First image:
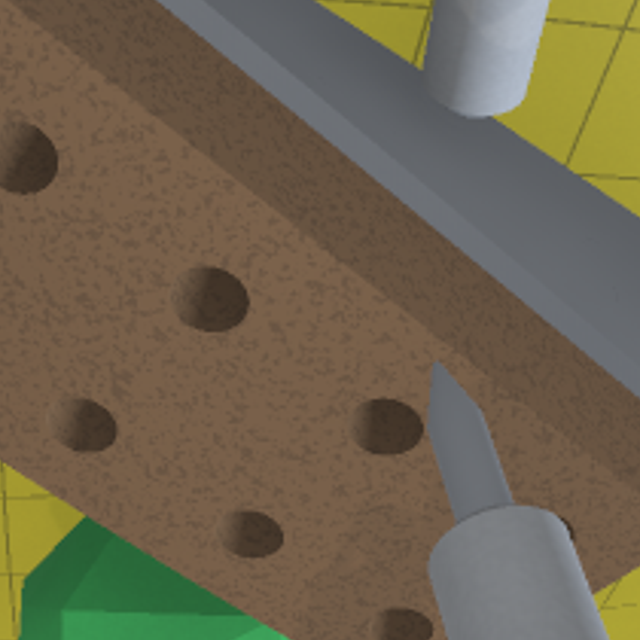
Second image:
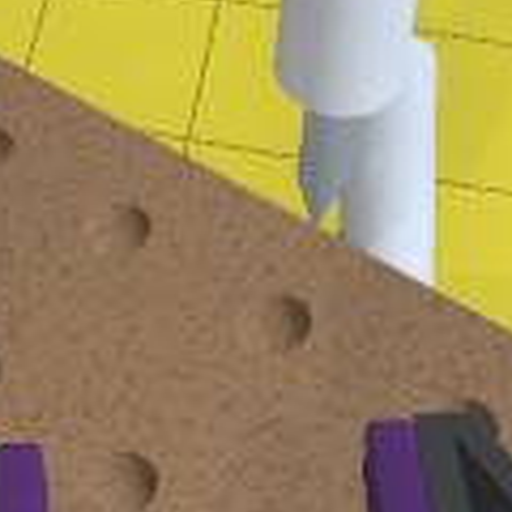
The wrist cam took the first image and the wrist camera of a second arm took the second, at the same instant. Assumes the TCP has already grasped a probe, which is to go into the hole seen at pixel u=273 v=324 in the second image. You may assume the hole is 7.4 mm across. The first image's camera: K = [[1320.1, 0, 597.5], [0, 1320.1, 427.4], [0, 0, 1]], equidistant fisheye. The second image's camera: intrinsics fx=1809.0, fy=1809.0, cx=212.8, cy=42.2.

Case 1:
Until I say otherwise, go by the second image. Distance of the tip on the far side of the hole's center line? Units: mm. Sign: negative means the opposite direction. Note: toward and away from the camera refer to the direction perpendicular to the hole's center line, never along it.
8.8
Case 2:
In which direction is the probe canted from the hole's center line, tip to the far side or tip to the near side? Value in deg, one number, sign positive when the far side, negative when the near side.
6
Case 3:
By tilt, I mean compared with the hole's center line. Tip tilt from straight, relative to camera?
6° away from the camera.
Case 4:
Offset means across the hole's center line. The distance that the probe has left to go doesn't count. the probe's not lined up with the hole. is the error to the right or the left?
to the right
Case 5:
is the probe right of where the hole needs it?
yes
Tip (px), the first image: (436,364)
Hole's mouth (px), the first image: (385,427)
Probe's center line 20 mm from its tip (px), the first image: (491,533)
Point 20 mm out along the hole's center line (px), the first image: (370,585)
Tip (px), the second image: (315,223)
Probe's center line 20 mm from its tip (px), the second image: (335,85)
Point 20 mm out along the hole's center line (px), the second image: (230,183)
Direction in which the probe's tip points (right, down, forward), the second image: [-0.05, 0.69, 0.72]
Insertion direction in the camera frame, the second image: [0.21, 0.72, 0.66]
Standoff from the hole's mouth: 2.2 mm
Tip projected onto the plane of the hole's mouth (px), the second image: (318,237)
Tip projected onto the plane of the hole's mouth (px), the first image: (437,349)
